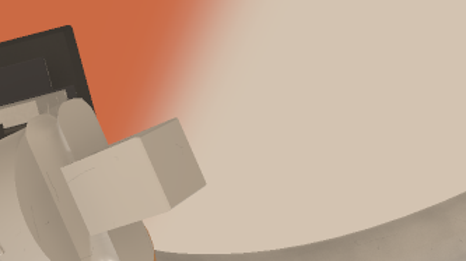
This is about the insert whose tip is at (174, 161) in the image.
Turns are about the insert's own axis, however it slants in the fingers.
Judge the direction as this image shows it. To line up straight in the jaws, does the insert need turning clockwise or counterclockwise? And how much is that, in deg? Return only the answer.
Clockwise, 17 degrees

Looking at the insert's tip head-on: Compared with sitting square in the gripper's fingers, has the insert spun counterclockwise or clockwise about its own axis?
Counterclockwise

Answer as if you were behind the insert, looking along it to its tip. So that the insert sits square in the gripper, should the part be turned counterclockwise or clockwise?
Counterclockwise
